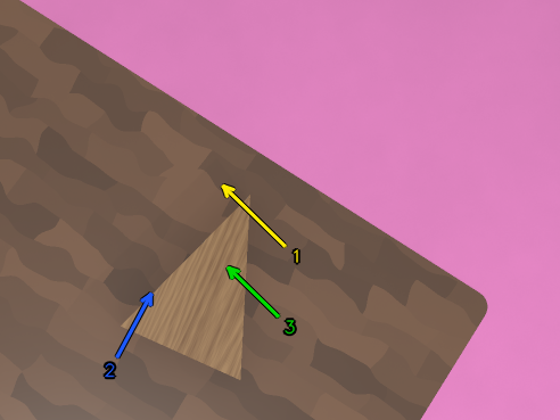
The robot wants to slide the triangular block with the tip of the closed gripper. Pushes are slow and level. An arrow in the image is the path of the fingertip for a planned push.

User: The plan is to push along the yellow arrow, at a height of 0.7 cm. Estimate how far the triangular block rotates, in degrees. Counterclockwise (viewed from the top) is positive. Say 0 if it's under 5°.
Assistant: 20
